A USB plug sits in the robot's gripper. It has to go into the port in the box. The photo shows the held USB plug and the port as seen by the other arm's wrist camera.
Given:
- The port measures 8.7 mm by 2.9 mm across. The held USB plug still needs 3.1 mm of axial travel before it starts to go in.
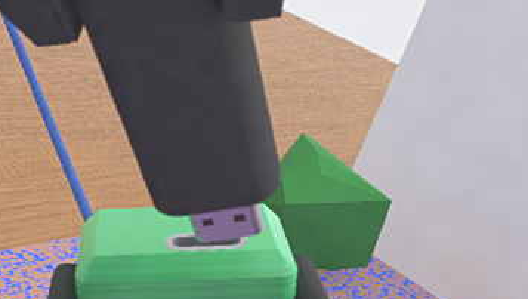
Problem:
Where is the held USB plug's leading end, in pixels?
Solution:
(230, 233)
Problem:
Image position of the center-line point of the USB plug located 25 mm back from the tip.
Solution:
(173, 41)
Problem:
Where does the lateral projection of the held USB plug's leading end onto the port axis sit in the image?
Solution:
(206, 218)
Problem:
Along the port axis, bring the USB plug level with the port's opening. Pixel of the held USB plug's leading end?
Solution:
(229, 256)
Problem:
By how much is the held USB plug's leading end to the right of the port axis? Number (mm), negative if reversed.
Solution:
2.9
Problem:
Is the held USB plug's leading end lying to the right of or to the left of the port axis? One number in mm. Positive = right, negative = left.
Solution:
2.9
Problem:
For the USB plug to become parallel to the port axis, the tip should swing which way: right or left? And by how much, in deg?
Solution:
left, 13.8 deg
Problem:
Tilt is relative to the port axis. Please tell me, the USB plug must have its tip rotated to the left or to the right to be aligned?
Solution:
To the left.
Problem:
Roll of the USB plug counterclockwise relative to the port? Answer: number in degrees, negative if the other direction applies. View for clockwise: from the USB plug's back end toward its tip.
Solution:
-10.0
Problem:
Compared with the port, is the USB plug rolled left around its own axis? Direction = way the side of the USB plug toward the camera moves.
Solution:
yes
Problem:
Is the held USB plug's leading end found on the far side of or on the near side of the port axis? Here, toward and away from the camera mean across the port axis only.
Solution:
near side
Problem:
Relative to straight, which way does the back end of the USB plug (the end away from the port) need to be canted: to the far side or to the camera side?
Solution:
Far side
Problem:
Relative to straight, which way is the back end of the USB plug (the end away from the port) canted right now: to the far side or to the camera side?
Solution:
Camera side
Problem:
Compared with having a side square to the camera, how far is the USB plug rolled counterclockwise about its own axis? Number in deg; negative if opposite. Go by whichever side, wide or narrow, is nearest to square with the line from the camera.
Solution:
-13.7
